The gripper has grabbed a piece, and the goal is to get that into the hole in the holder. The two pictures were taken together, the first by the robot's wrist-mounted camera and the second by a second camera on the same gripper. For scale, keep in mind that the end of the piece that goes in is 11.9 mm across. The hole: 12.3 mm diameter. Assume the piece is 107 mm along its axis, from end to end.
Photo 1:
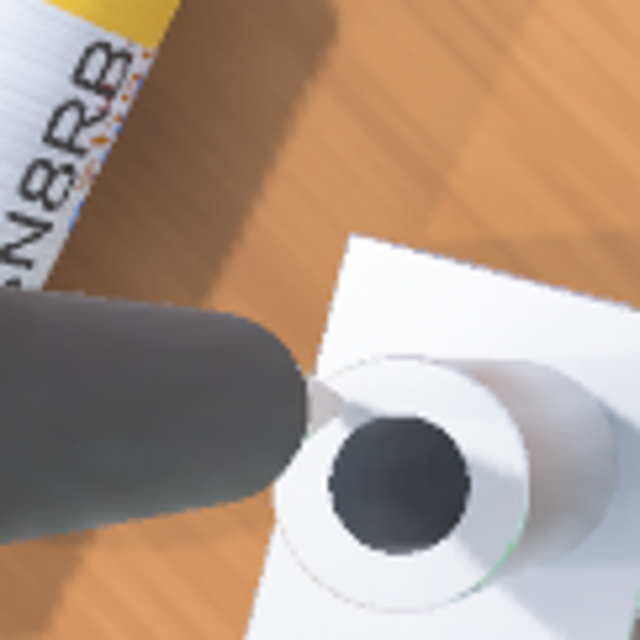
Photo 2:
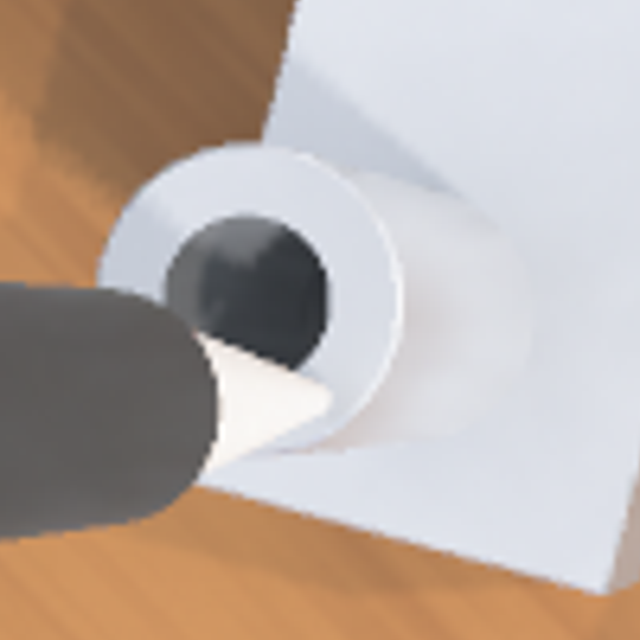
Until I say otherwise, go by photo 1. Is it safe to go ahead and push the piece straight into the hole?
Not yet. Swing the piece's tail end 3° to the left, pivoting on its tip. Shift the piece 5.4 mm to the right and 7.0 mm toward the bottom of the picture. Then slide it straight in.
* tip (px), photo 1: (330, 404)
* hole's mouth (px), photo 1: (399, 484)
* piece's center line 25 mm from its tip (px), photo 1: (257, 406)
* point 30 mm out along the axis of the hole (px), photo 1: (300, 502)
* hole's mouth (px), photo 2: (246, 300)
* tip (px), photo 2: (314, 398)
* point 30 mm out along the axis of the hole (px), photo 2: (106, 288)
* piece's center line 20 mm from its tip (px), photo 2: (215, 402)
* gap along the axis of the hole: 2.0 mm
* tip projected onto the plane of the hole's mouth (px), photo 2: (321, 398)
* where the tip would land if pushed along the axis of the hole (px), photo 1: (336, 404)
